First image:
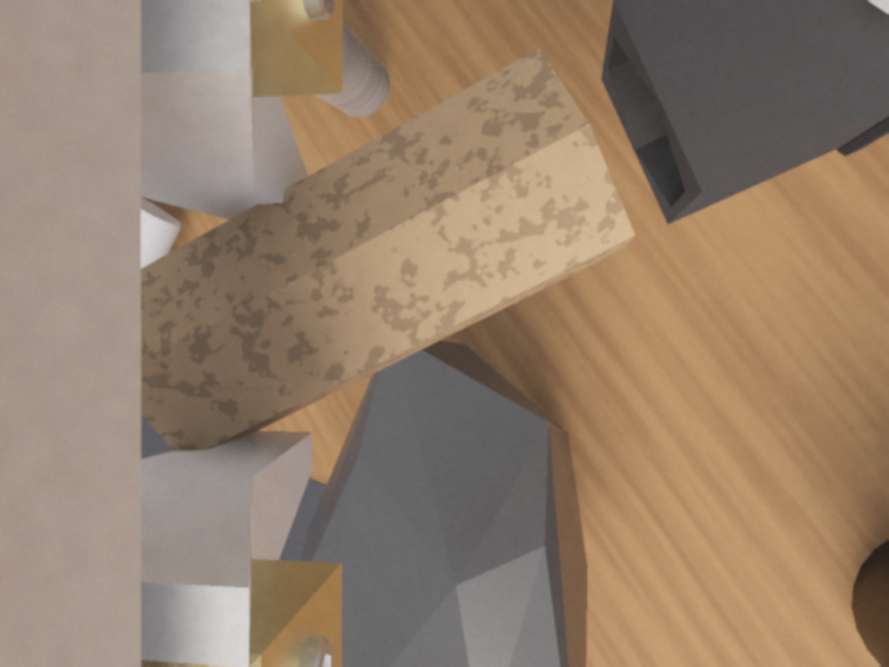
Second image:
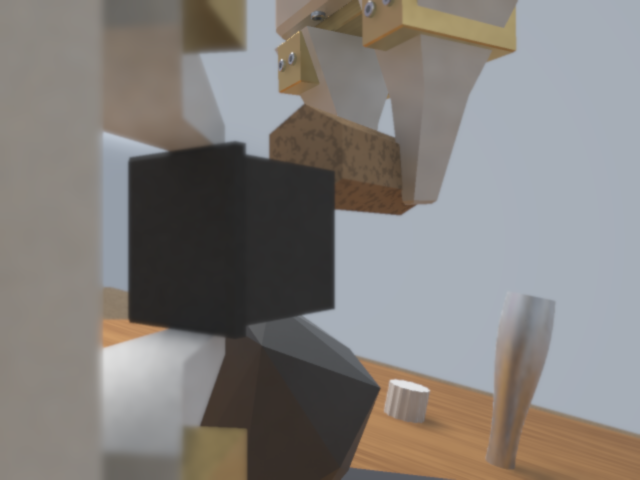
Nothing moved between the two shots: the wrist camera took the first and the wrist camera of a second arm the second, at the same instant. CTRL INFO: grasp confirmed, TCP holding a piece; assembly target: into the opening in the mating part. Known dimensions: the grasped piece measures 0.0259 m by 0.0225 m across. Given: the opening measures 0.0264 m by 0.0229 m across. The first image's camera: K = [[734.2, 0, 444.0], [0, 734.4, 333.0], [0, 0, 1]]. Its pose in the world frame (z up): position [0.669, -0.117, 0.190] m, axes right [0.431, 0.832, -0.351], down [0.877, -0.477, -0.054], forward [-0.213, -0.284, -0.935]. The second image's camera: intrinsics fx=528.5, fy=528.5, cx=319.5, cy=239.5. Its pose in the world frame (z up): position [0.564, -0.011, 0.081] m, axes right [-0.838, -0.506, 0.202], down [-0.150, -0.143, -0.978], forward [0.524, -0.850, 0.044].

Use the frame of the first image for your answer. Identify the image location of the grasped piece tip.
(585, 155)

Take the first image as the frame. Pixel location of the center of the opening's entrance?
(644, 127)

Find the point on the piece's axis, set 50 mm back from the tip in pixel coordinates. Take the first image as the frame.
(218, 346)

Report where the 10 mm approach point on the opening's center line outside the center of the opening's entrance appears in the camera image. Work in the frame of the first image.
(578, 158)

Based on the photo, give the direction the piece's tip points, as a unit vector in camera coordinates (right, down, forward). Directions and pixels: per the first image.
[0.89, -0.44, -0.15]

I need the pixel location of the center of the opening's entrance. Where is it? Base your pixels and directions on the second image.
(288, 239)

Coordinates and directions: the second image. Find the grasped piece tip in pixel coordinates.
(304, 155)

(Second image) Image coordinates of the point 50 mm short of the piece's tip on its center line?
(391, 175)

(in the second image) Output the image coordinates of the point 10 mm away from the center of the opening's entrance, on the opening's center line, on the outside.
(314, 239)

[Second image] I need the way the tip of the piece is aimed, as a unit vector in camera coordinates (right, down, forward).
[-0.55, 0.00, -0.83]

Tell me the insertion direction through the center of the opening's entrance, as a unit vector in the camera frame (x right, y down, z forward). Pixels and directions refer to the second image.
[-0.59, 0.00, -0.81]

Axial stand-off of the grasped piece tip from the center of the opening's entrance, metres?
0.011 m

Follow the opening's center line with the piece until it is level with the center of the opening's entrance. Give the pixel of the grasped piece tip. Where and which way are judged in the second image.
(274, 148)

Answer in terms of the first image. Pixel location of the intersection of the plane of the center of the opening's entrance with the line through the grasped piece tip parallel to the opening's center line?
(680, 110)

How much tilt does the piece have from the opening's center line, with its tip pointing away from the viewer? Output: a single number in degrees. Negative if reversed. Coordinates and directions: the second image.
-2.5

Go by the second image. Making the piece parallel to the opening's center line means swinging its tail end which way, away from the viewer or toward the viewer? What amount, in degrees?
Toward, 2.5°

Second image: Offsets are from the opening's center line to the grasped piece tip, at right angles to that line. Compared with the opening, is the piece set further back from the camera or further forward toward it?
Further back

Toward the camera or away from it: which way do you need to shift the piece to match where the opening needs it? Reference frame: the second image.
Toward

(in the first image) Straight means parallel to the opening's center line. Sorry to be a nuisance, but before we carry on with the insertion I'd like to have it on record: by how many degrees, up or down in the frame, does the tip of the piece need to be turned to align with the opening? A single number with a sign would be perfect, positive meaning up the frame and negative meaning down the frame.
-2.4°

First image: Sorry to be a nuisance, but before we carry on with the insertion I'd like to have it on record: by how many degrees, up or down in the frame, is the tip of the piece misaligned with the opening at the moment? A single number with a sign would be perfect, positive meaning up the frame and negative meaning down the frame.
+2.4°
